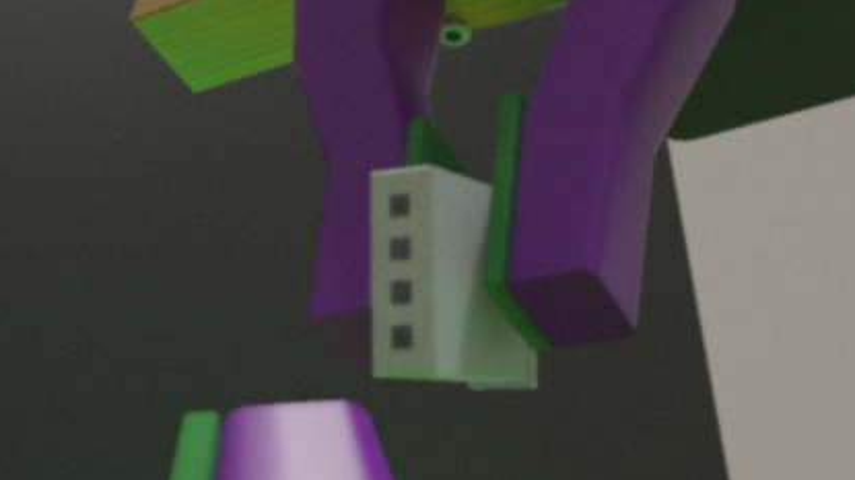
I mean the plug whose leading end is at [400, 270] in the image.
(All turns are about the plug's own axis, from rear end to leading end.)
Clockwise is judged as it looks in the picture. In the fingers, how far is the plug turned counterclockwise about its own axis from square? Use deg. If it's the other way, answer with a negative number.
-6

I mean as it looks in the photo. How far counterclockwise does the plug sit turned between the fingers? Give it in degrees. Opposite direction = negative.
-6
